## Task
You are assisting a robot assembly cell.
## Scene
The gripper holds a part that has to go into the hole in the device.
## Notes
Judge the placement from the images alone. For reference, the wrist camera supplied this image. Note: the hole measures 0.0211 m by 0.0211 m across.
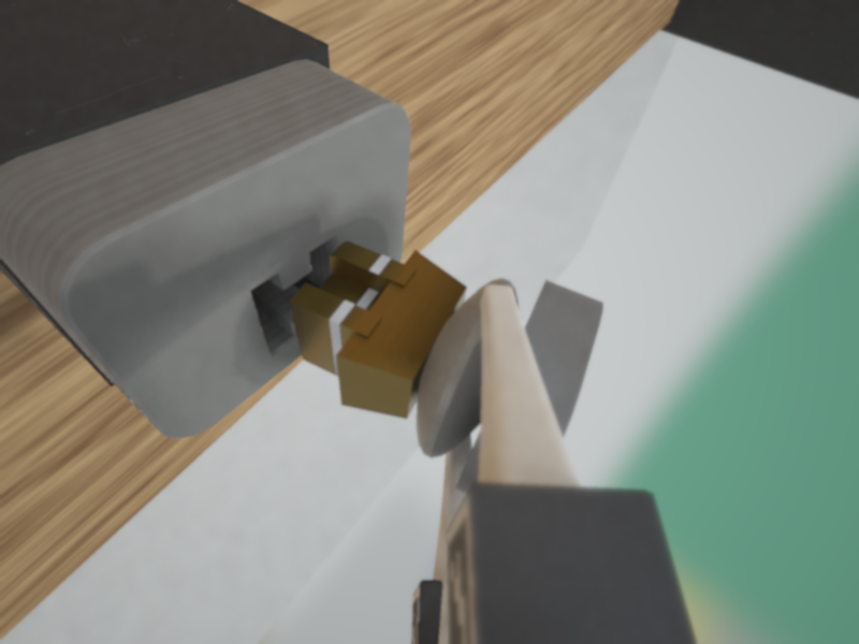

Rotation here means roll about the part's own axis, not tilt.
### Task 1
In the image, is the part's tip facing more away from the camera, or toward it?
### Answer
Away
